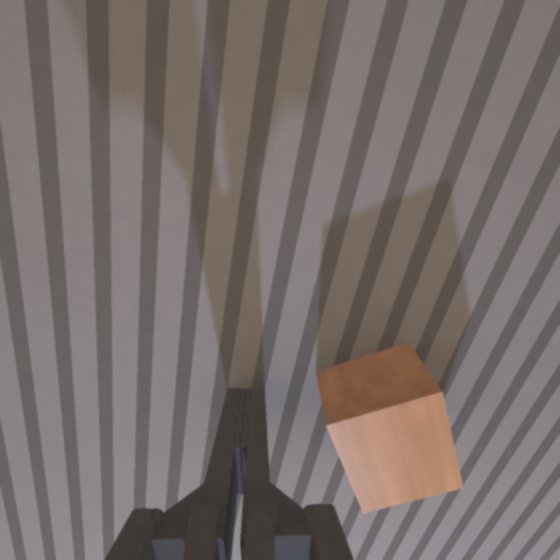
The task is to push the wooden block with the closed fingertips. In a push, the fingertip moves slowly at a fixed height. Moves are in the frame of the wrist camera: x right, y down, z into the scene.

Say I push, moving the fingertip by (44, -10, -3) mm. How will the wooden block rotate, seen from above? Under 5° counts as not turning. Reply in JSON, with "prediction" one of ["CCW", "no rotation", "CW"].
{"prediction": "CW"}

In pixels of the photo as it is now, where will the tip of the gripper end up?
(358, 389)

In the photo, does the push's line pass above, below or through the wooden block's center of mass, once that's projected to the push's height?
Above it

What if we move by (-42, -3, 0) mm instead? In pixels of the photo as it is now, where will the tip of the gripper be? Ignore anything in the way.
(141, 403)

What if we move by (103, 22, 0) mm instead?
(505, 464)

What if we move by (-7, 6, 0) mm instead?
(229, 426)
